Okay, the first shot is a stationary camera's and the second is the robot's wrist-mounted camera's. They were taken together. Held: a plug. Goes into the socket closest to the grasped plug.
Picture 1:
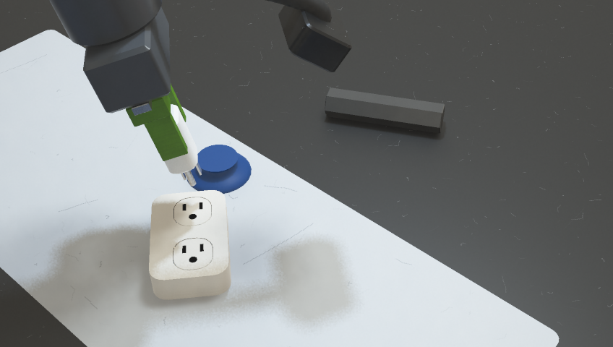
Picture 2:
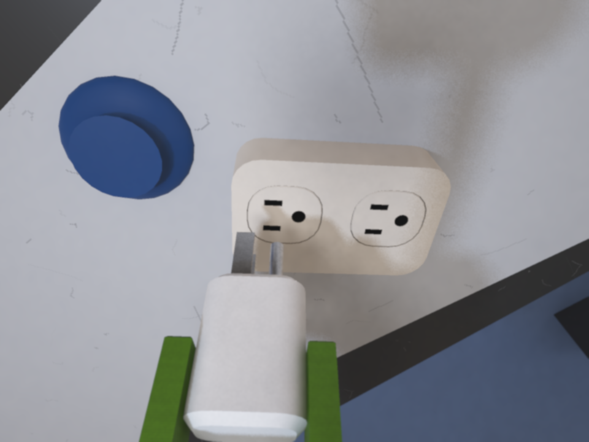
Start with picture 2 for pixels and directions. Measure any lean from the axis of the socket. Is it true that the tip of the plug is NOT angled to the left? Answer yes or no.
yes
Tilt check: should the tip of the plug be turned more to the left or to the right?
left
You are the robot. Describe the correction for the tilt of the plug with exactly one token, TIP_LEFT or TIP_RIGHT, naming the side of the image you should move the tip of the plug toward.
TIP_LEFT
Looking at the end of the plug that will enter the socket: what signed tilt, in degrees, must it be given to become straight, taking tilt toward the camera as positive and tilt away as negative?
-14°
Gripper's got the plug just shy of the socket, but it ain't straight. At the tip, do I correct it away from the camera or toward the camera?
Away
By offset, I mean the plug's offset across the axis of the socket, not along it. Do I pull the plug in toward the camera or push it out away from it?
Push it out away from the camera, 4 mm.
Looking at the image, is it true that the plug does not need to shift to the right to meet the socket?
No
